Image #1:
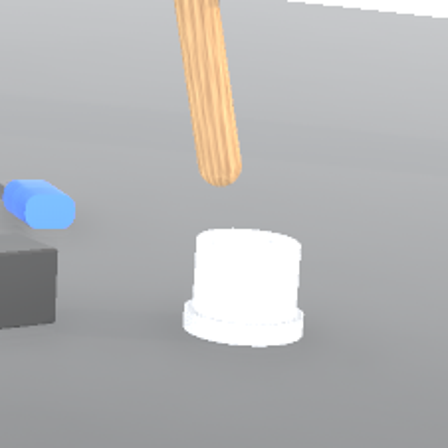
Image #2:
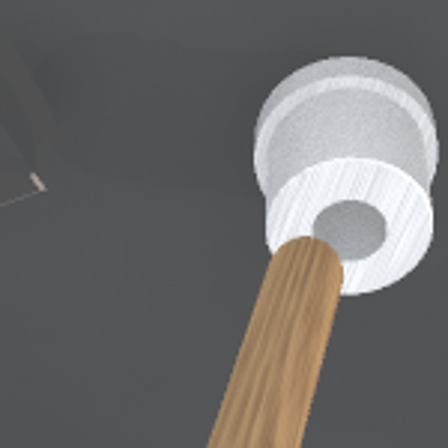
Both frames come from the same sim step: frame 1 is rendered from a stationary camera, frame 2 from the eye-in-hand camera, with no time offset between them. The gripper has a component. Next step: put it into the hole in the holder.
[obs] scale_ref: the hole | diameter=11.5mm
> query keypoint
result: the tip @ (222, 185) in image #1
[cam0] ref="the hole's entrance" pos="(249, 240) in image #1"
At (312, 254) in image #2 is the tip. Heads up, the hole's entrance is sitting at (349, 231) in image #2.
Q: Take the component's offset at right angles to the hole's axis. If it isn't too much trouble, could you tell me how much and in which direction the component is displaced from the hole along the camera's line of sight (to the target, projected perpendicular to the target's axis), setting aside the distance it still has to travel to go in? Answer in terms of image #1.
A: 3.8 mm away from the camera
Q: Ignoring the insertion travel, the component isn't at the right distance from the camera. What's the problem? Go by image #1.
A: It's too far from the camera.
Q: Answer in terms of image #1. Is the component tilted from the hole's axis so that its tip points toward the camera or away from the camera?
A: toward
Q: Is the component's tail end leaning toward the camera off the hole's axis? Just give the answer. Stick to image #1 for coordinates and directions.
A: no
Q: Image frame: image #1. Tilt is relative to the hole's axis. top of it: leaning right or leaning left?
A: left
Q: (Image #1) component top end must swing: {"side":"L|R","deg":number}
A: {"side":"R","deg":11.7}
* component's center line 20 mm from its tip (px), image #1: (211, 104)
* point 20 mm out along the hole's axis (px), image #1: (254, 160)
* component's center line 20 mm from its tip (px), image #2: (285, 342)
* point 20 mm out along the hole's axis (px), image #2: (353, 322)
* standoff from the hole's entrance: 12.2 mm
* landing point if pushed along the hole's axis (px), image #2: (311, 200)
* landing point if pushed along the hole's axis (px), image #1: (219, 234)
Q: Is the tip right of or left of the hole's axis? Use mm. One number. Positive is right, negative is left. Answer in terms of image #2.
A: -5.6
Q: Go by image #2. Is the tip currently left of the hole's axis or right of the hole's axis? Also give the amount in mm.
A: 5.6 mm left
